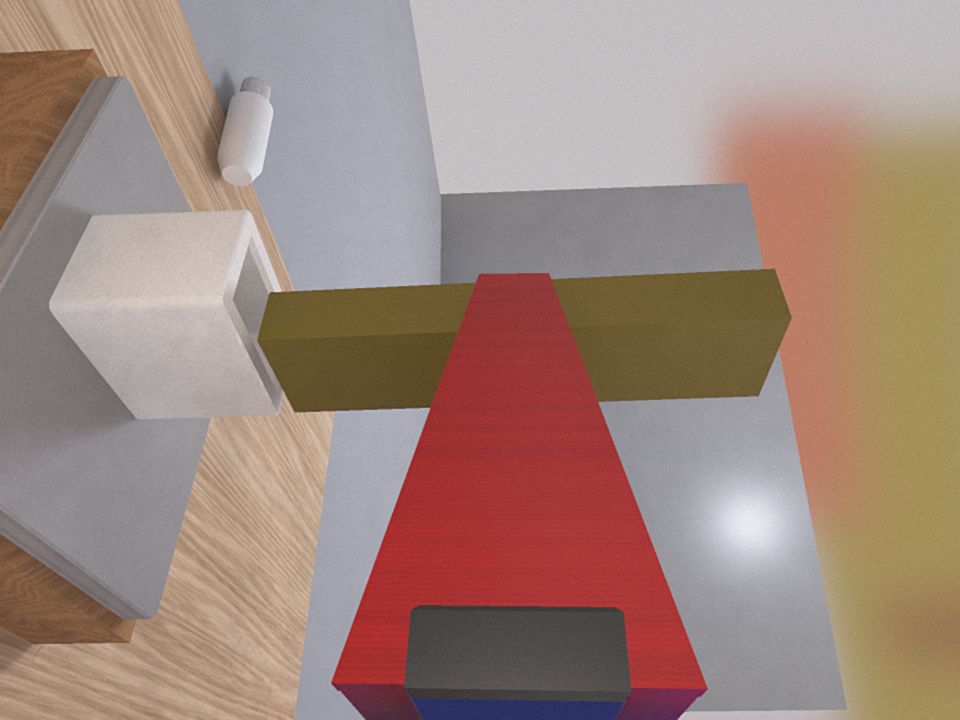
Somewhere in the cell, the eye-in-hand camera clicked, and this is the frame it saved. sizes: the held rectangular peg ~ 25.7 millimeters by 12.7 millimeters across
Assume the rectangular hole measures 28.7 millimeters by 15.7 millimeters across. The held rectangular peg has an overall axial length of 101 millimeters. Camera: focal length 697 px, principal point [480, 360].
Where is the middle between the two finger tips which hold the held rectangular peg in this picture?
[514, 336]
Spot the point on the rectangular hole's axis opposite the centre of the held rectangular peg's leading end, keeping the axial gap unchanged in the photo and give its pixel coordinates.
[277, 317]
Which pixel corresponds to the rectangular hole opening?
[265, 317]
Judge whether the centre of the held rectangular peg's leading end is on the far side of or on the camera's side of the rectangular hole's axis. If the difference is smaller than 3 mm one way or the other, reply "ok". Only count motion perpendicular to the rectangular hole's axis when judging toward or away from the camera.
ok
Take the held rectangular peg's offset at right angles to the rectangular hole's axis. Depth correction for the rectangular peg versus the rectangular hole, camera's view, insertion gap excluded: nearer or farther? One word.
nearer
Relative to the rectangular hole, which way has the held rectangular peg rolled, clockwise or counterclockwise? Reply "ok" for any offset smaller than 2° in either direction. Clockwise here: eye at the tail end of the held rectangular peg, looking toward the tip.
ok
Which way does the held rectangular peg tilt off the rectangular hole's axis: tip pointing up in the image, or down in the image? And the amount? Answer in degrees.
1° down
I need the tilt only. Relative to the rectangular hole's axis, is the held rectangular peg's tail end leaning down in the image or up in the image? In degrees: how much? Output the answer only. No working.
1° up
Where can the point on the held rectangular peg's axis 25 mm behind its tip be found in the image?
[397, 350]
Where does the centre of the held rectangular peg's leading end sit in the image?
[282, 354]
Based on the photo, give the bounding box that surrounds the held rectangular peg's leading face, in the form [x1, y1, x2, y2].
[256, 292, 304, 412]
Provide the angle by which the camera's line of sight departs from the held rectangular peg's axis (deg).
70
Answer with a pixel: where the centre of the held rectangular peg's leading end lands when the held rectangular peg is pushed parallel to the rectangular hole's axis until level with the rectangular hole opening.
[270, 355]
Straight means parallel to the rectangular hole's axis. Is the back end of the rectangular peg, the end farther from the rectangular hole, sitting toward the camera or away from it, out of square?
Toward the camera
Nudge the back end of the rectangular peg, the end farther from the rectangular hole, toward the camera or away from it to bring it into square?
Away from it
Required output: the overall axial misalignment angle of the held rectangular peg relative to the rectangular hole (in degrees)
2
